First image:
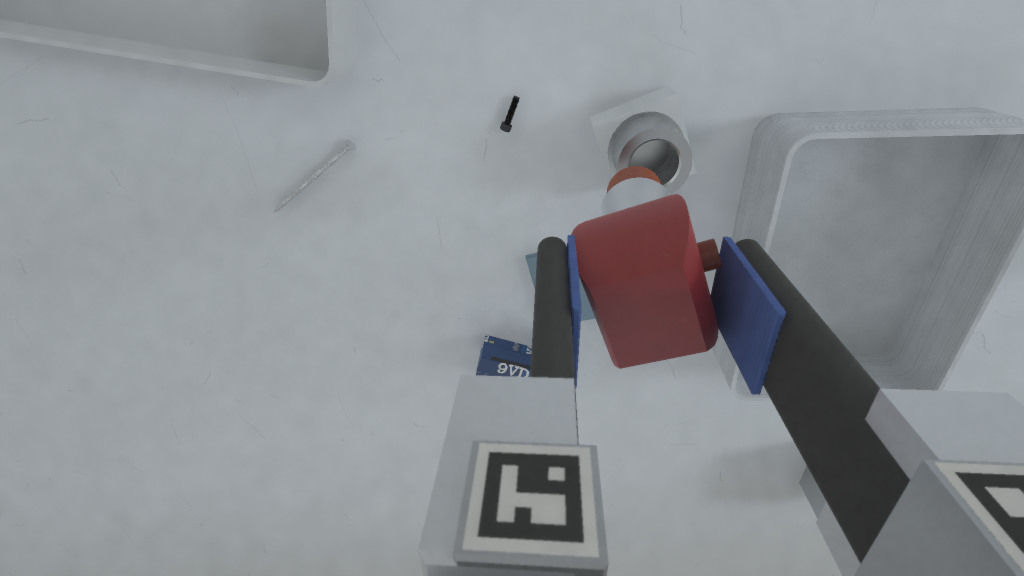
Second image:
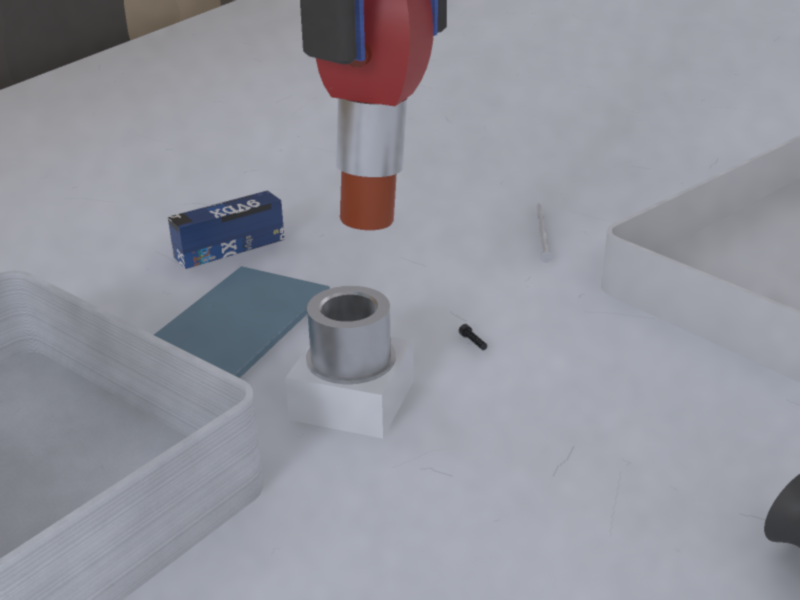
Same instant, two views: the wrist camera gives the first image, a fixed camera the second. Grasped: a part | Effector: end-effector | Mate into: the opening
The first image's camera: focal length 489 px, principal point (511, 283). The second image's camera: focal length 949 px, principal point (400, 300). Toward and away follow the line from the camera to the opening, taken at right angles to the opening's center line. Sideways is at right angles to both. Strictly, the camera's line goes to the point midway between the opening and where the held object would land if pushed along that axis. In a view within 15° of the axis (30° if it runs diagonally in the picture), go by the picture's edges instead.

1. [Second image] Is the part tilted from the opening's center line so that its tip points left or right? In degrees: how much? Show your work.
Tip at (366, 220)
50 mm back along its center line: (372, 102)
If it were straight, that would be at (362, 104)
The difference has a component of 9.8 px right
At about 2.55 px/mm, that's 9.8 / 2.55 = 3.8 mm
Its back end leans asin(3.8 / 50) = 4° that way, so its tip points left
Answer: 4 degrees left
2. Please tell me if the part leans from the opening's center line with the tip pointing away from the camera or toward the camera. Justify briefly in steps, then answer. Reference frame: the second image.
If it were straight, the part would be seen about 64° from end-on
It's seen about 69° from end-on
Its back end leans 69 - 64 = 5° away from the camera, so its tip points toward the camera
Answer: Toward
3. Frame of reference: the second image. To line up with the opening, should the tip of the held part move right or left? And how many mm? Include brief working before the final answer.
Tip at (366, 220), opening at (348, 306)
Gap along the axis ≈ 34.3 mm
Pushed straight in, it lands at (369, 292)
Its miss has a component of 21.1 px right
Scale that way ≈ 2.33 px/mm
Offset = 21.1 / 2.33 = 9.1 mm
Answer: 9.1 mm left
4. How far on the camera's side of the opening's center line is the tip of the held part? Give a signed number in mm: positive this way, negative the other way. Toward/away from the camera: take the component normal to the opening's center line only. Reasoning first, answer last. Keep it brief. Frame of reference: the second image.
The second image: tip at (366, 220), opening at (348, 306)
The first image: tip at (634, 191), opening at (654, 165)
Let g be the gap along the axis, d the offset away from the second image's camera, and s the offset to the right in the second image
s ≈ 9.1 mm
In the second image it looks 35.2 mm out along the axis: 0.86 g + 0.51 d - 0.01 s = 35.2
In the first image it looks -12.4 mm across the axis (right is positive): -0.99 d - 0.13 s = -12.4
Solving: g = 34.3 mm, d = 11.3 mm
Answer: -11.3
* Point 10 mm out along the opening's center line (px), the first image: (658, 171)
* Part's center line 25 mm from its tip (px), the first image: (636, 213)
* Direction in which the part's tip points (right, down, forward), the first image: [0.17, -0.49, 0.85]
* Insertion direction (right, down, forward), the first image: [0.07, -0.51, 0.86]
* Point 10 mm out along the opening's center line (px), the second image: (347, 285)
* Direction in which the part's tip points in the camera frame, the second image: [-0.06, 0.90, 0.44]
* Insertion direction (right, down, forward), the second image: [0.01, 0.86, 0.51]
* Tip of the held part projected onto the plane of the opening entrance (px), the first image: (623, 167)
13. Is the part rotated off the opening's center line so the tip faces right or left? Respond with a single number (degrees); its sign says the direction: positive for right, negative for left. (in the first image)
5
